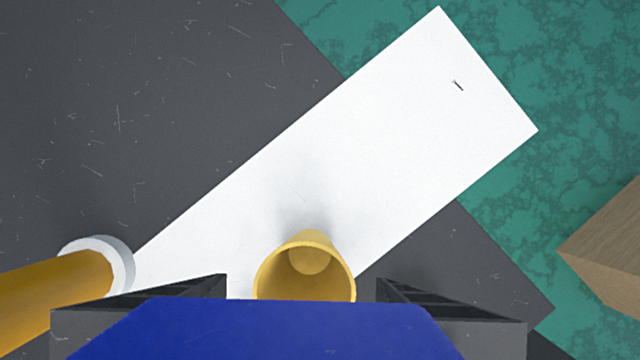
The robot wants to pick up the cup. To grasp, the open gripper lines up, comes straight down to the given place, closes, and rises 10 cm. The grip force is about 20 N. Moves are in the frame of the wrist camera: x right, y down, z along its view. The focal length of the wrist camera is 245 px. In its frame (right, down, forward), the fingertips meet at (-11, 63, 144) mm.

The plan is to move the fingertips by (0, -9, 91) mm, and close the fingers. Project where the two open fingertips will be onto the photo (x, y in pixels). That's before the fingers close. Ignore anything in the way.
(263, 235) and (354, 237)

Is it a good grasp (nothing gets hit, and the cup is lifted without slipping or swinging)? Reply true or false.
false

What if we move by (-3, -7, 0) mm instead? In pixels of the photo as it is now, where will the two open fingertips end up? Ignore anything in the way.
(222, 273) and (370, 277)

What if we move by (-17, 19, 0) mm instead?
(197, 318) and (345, 322)

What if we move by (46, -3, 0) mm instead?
(305, 279) and (454, 283)

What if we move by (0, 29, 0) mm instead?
(227, 334) and (375, 338)

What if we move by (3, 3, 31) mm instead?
(248, 270) and (370, 273)

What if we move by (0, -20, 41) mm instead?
(247, 234) and (363, 237)

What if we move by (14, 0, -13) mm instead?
(243, 296) and (407, 300)

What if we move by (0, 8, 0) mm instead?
(227, 298) and (375, 302)
